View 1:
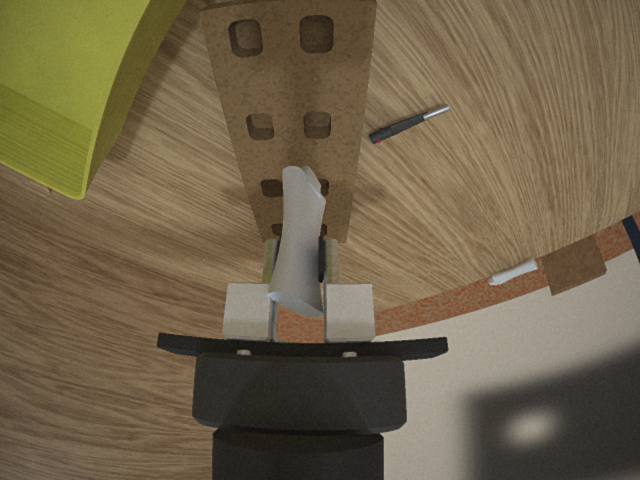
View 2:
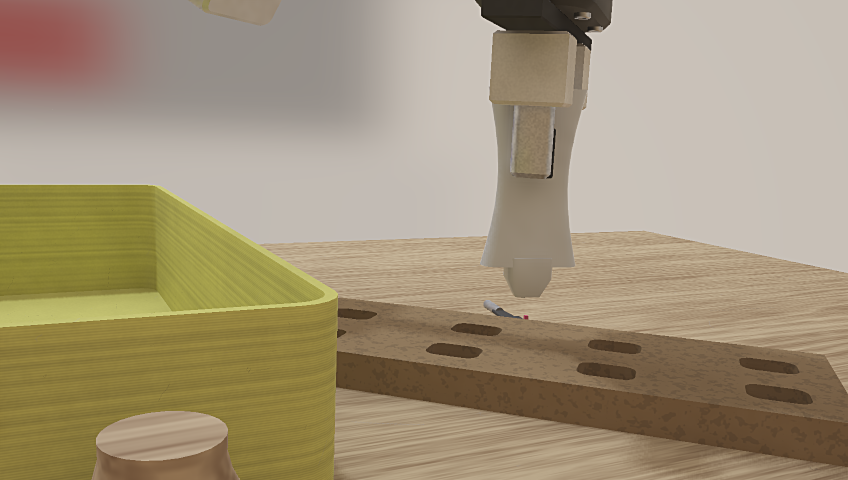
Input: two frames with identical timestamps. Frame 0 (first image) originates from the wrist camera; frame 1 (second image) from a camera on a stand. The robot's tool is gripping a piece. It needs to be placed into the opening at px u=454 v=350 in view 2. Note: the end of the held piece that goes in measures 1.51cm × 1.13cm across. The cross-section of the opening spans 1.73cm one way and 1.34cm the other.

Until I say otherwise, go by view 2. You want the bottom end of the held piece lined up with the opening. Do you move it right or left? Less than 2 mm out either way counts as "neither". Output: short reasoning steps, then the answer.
Tip at (526, 295), opening at (454, 350)
Gap along the axis ≈ 15.4 mm
Pushed straight in, it lands at (523, 339)
Its miss has a component of 68.1 px right
Scale that way ≈ 3.03 px/mm
Offset = 68.1 / 3.03 = 22.5 mm
=> Left

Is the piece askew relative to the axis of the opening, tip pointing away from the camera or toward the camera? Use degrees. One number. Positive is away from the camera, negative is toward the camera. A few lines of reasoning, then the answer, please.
If it were straight, the piece would be seen about 78° from end-on
It's seen about 76° from end-on
Its tail end leans 78 - 76 = 2° toward the camera, so its tip points away from the camera
=> 2

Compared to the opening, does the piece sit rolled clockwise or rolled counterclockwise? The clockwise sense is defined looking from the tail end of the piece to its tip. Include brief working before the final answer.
Across its tip, its midline runs from (513, 295) to (538, 295)
Matched to the opening, that would run from (513, 293) to (538, 296)
So it's rolled about 27° counterclockwise
=> Counterclockwise

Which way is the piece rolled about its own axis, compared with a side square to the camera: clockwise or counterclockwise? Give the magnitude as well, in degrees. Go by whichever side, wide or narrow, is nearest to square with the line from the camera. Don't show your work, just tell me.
16° counterclockwise

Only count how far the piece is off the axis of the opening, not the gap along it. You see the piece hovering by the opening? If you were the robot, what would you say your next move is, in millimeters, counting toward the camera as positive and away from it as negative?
+18.5 mm

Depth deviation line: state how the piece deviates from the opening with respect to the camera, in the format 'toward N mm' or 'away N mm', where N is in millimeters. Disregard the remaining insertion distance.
away 18.5 mm

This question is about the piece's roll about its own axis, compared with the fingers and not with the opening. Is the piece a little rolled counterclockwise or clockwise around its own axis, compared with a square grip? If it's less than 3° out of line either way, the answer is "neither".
Counterclockwise

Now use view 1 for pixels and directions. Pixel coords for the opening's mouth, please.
(260, 127)

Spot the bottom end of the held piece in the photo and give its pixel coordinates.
(306, 172)

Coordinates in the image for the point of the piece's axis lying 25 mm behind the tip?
(303, 212)

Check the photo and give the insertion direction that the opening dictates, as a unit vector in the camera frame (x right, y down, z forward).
[0.00, -0.86, 0.51]

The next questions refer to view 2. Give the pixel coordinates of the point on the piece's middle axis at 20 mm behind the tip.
(529, 237)

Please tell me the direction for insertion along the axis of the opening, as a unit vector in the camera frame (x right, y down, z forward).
[-0.04, 0.99, 0.16]

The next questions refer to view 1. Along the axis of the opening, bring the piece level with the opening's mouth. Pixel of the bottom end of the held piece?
(307, 151)
